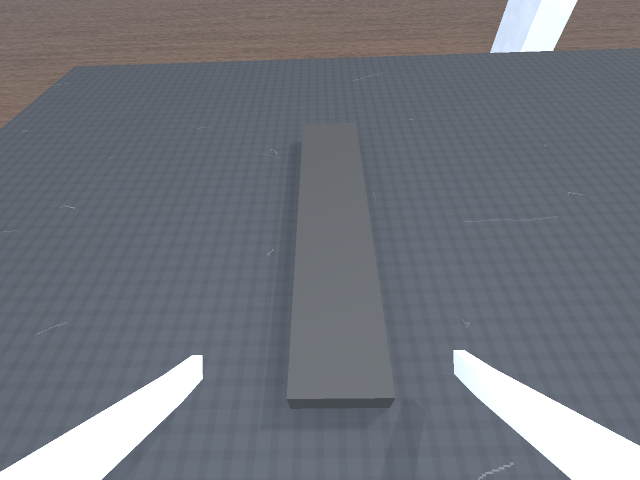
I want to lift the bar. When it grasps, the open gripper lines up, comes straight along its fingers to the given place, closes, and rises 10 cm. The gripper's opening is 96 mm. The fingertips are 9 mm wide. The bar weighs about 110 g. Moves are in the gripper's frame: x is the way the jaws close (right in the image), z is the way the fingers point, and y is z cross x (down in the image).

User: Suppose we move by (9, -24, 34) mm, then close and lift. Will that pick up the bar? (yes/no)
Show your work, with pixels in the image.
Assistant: Open fingertips: (245, 289) and (442, 285)
Their height above the table: 11 mm
Way in: clear.
The fingers overlap it by 10 mm from their tips.
Width at the pads: 40 mm
Once gripped, the pads press on it head-on.
Weight: about 110 g
Center of mass: (333, 222)
The pads can hold that.
Answer: yes

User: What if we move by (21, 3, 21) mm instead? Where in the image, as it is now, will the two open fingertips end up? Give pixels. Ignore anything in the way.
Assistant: (267, 354) and (482, 350)

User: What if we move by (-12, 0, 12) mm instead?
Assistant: (186, 356) and (413, 351)

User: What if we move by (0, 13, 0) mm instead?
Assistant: (203, 400) and (454, 395)
